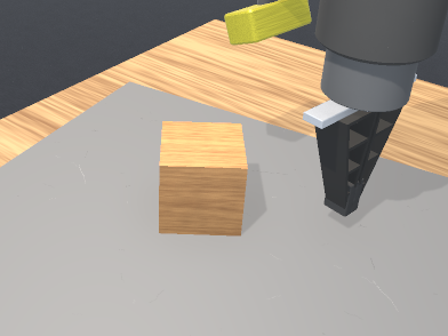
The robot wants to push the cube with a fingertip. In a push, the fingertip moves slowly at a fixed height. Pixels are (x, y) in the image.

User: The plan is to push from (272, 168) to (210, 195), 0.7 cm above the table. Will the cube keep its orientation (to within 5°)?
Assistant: No
